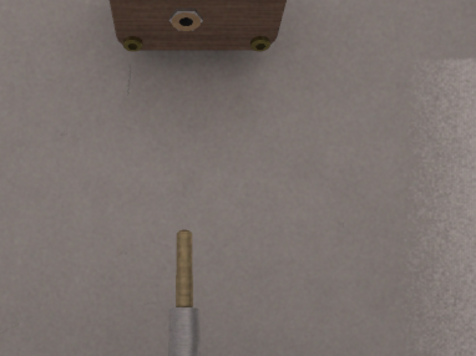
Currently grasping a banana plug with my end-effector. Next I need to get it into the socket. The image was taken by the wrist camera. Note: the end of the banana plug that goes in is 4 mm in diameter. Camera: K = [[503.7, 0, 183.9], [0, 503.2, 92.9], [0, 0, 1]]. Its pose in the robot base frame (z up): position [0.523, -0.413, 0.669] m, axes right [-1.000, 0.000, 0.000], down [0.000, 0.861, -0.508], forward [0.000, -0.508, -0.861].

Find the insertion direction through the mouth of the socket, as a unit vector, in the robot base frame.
[0.00, -1.00, 0.00]
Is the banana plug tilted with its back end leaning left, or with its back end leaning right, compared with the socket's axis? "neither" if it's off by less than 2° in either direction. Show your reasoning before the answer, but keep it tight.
Tip at [184, 231]
20 mm back along its center line: [184, 319]
If it were straight, that would be at [184, 319]
The difference has a component of 0.0 px right
At about 4.38 px/mm, that's 0.0 / 4.38 = 0.0 mm
Its back end leans asin(0.0 / 20) = 0° that way
Final answer: neither
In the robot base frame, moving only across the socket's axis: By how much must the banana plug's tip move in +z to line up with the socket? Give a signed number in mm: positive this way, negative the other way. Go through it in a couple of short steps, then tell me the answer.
Move right ≈ 0.5 mm, along [-1.00, 0.00, 0.00]
Move away from the camera ≈ 0.0 mm, along [0.00, 0.00, -1.00]
z: 0.5 × 0.0 + 0.0 × -1.0 = 0.0 mm
Final answer: 0.0
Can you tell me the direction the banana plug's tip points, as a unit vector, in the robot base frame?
[0.00, -1.00, 0.00]
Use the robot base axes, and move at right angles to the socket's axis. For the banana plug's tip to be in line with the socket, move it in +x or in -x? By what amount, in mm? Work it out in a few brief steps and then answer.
Move right ≈ 0.5 mm, along [-1.00, 0.00, 0.00]
Move away from the camera ≈ 0.0 mm, along [0.00, 0.00, -1.00]
x: 0.5 × -1.0 + 0.0 × 0.0 = -0.5 mm
Final answer: -x, 0.5 mm
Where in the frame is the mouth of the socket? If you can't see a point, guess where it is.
[186, 21]
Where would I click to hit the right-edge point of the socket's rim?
[193, 21]
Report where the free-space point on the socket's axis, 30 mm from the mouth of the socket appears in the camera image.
[186, 105]
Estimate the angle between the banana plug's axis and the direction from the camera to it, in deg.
75°
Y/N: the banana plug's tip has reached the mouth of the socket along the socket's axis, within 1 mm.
no
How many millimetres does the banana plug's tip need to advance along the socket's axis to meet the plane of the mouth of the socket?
66.0 mm
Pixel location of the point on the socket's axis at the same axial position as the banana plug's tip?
[186, 231]
